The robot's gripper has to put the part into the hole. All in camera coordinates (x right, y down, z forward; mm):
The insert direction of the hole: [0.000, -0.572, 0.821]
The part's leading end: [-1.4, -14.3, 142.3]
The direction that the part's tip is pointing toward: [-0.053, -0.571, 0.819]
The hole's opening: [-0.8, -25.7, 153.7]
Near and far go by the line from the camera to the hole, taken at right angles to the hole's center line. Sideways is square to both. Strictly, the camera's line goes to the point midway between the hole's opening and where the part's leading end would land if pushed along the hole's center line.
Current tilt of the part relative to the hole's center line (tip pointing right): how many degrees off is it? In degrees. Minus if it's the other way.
-3
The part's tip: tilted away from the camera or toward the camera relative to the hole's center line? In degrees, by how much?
0 degrees
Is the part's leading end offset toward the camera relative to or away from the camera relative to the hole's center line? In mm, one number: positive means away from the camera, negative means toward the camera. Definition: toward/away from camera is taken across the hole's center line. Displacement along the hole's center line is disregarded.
2.8
